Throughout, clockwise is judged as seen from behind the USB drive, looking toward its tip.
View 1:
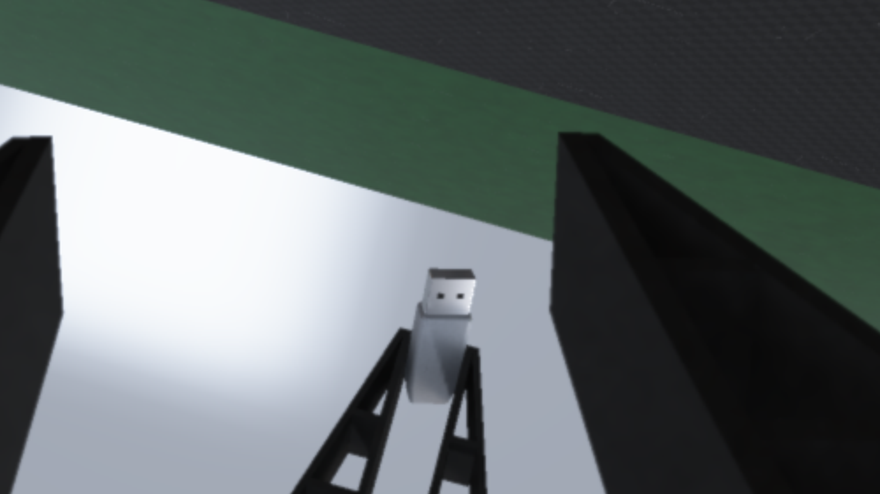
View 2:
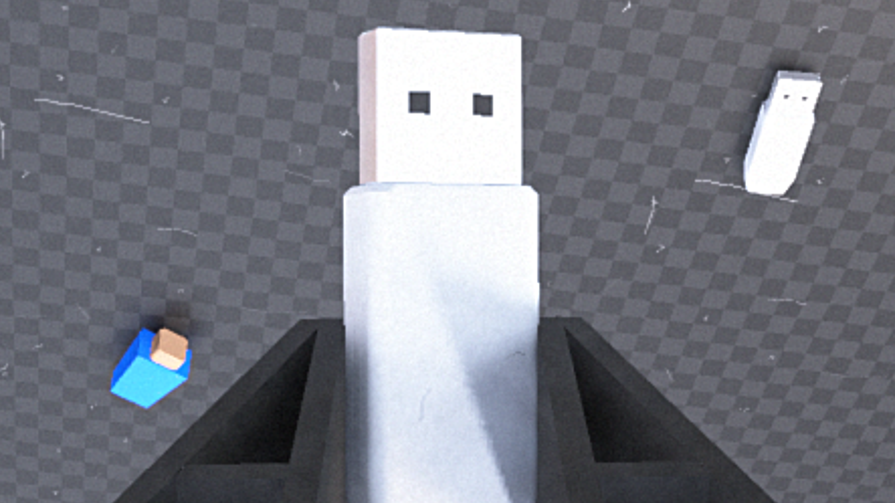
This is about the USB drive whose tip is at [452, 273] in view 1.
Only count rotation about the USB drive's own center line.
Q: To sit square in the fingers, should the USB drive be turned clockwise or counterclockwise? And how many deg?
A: counterclockwise, 22.6 deg
